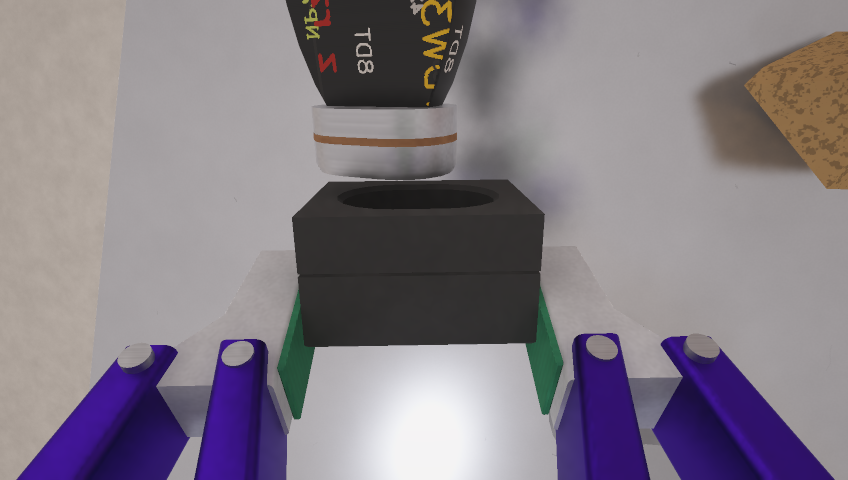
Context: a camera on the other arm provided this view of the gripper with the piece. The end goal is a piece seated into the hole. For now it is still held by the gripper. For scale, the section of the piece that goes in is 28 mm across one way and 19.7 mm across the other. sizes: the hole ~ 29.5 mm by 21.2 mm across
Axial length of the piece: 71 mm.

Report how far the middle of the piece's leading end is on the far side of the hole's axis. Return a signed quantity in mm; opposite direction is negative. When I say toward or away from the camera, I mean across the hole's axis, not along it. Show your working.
Tip at (386, 168), hole at (418, 195)
Gap along the axis ≈ 5.0 mm
Pushed straight in, it lands at (386, 193)
Its miss has a component of 2.0 px to the far side
Scale that way ≈ 1.03 px/mm
Offset = 2.0 / 1.03 = 1.9 mm
=> 1.9
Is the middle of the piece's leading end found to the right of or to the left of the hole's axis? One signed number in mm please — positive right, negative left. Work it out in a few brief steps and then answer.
Tip at (386, 168), hole at (418, 195)
Gap along the axis ≈ 5.0 mm
Pushed straight in, it lands at (386, 193)
Its miss has a component of 31.4 px left
Scale that way ≈ 5.07 px/mm
Offset = 31.4 / 5.07 = 6.2 mm
=> -6.2
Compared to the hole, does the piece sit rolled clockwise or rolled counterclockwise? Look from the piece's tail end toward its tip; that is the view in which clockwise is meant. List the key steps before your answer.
Across its tip, its midline runs from (330, 164) to (448, 173)
Matched to the hole, that would run from (318, 169) to (452, 167)
So it's rolled about 26° clockwise
=> clockwise
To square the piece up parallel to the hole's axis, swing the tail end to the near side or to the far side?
far side
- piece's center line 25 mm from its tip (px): (380, 29)
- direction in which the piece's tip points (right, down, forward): [0.01, 0.94, 0.33]
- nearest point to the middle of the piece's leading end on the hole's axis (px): (418, 169)
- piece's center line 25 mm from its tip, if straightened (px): (381, 29)
